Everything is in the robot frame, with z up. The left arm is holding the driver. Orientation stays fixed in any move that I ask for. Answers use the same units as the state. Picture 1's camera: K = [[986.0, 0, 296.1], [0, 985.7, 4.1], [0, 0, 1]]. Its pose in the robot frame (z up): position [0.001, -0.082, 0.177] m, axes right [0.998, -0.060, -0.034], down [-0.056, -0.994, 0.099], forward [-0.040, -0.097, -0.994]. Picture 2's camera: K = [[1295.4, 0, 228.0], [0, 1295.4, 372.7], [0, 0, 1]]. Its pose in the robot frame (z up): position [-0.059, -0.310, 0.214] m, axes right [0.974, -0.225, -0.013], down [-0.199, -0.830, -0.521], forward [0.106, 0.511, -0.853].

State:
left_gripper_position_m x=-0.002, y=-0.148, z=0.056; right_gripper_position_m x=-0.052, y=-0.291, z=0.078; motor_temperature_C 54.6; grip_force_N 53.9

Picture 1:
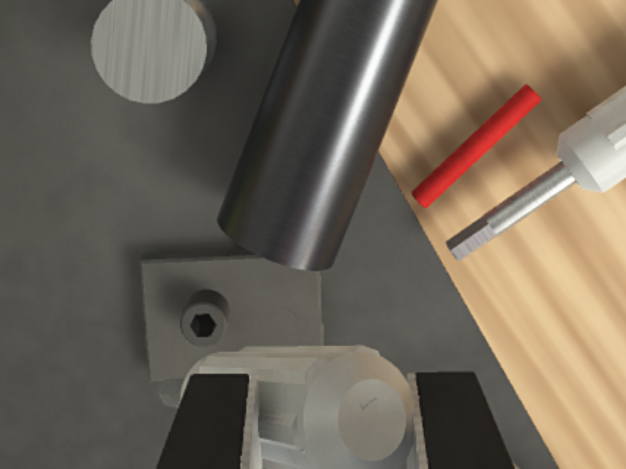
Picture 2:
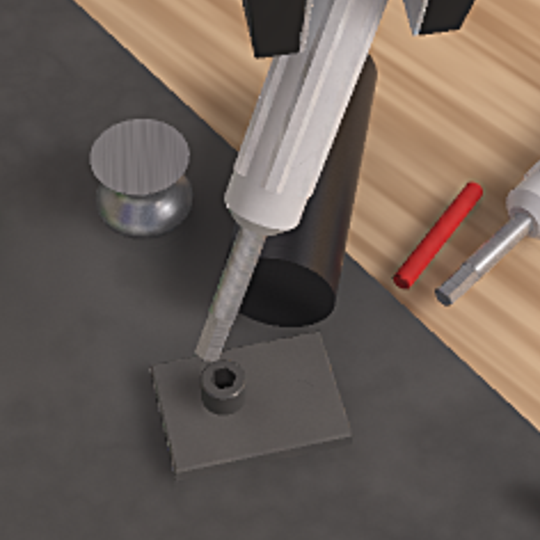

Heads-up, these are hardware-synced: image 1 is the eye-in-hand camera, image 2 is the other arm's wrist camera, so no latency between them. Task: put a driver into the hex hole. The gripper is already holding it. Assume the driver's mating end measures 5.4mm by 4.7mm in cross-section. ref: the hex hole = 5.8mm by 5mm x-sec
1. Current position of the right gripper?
x=-0.052, y=-0.291, z=0.078
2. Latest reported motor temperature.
54.6 C
